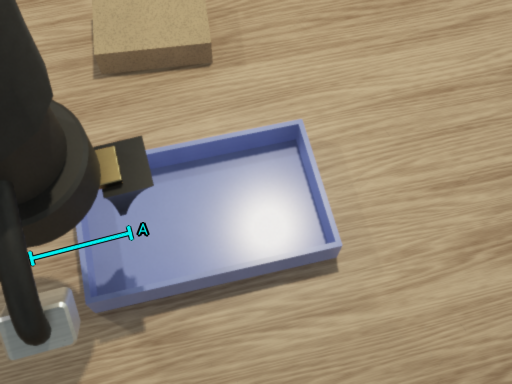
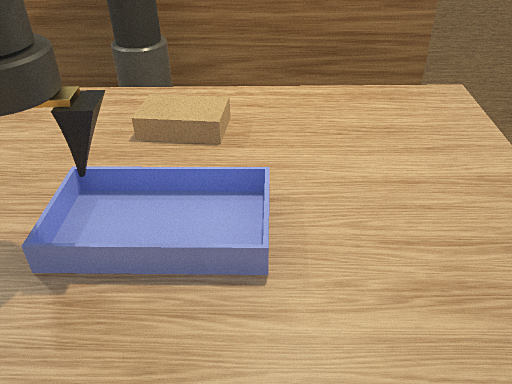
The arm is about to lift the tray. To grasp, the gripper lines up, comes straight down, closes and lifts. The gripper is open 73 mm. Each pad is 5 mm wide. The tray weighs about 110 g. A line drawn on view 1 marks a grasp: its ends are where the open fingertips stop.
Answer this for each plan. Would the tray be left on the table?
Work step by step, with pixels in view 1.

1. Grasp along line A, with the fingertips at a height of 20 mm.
Open fingertips: (31, 258) and (130, 232)
Way in: clear.
The fingers overlap it by 9 mm from their tips.
Width at the pads: 3 mm
Once gripped, the pads press on it head-on.
Weight: about 110 g
Center of mass: (203, 214), 91 mm horizontally from the middle of where it's gripped
The pads can hold that.
Answer: No
